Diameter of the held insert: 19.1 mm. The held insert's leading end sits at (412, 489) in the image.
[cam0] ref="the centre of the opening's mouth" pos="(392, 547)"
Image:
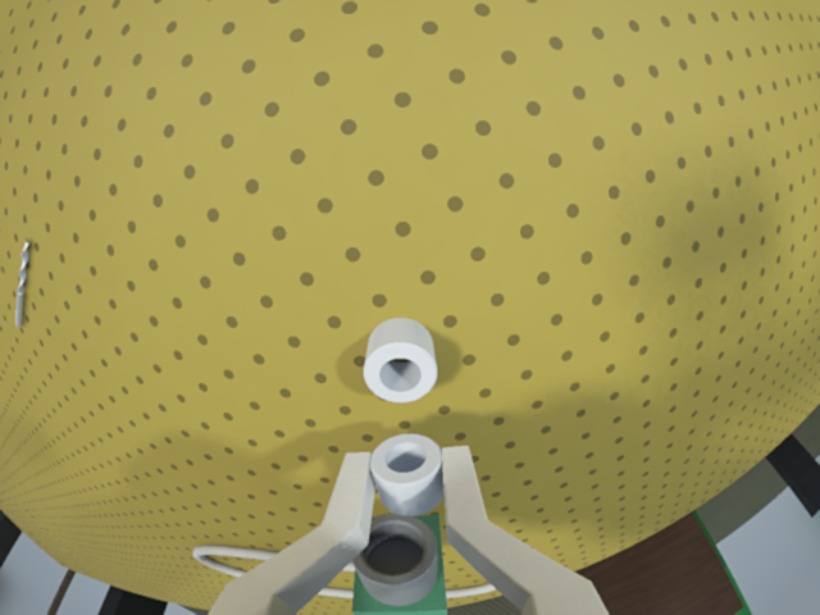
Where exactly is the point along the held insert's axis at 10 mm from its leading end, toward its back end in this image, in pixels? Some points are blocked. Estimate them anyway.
(407, 467)
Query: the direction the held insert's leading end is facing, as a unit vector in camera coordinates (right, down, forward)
[0.12, 0.91, 0.38]
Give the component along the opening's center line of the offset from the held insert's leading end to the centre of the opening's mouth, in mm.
34
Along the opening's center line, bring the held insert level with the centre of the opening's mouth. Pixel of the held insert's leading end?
(417, 540)
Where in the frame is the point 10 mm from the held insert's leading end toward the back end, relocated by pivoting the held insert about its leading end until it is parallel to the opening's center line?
(410, 468)
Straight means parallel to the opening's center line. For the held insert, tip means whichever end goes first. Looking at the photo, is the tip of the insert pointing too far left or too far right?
It's pointing too far right.
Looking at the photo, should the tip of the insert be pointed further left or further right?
It should be pointed further left.
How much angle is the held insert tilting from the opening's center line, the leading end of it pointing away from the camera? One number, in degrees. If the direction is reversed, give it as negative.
-2
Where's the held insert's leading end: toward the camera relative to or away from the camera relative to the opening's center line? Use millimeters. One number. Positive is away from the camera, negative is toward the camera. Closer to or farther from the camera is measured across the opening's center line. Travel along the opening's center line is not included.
1
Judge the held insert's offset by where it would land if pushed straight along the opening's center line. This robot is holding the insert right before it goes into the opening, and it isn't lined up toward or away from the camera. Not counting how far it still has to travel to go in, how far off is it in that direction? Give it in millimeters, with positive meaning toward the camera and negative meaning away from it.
-1 mm
